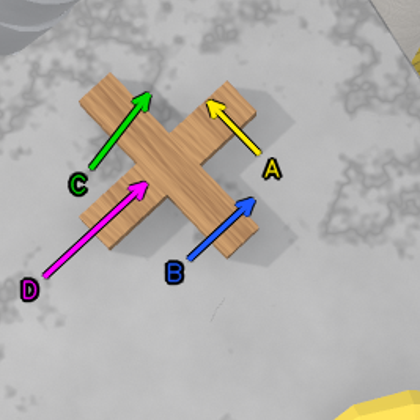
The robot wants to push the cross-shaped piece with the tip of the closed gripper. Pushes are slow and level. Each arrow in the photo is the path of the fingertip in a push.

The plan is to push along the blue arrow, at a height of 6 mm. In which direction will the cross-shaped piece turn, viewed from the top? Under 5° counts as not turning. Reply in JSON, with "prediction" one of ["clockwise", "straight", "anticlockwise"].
{"prediction": "anticlockwise"}
